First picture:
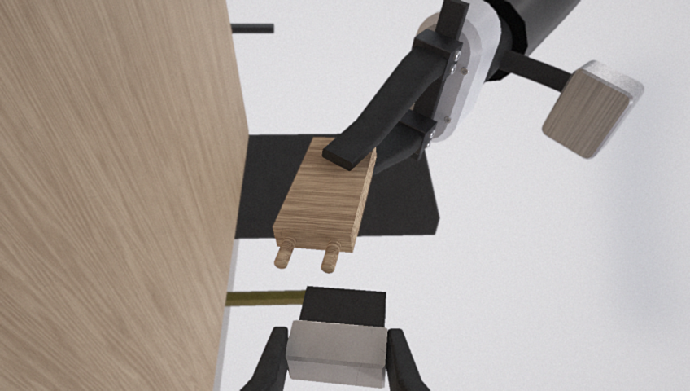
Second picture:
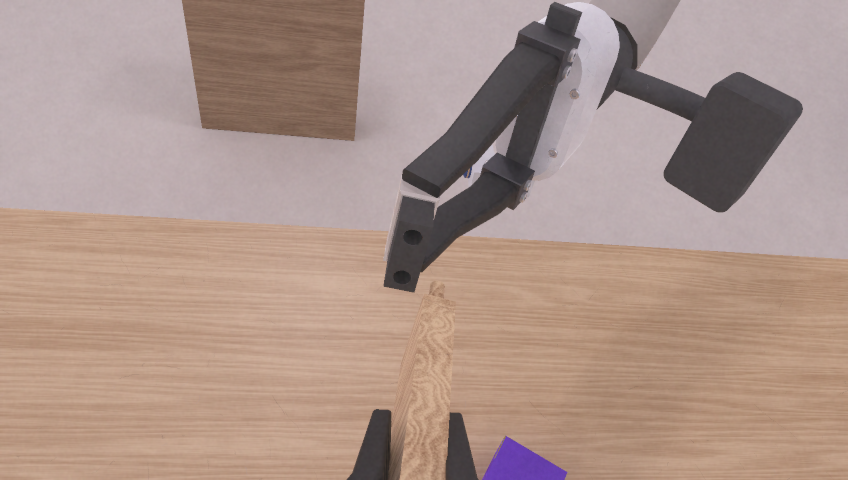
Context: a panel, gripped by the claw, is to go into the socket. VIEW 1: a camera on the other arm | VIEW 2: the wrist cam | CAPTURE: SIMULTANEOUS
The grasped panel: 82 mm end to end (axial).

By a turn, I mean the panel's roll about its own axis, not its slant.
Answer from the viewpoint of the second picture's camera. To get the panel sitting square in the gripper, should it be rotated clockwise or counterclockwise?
Counterclockwise
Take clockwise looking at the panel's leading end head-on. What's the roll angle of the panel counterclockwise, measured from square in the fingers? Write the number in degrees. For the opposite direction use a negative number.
+13
